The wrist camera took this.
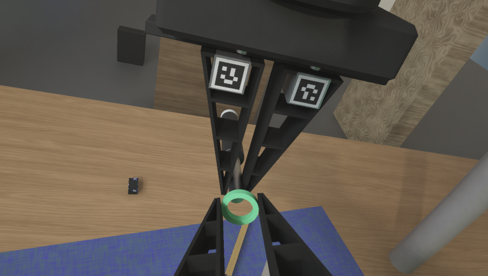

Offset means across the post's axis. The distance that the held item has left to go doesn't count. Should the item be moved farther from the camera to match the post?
No
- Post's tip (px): (236, 196)
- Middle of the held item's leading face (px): (240, 205)
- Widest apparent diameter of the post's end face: 16 px
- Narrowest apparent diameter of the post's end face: 13 px
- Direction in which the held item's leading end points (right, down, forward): [0.05, -0.37, 0.93]
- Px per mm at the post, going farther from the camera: 1.4
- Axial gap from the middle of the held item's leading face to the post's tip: 4.3 mm
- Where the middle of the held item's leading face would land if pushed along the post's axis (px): (239, 200)
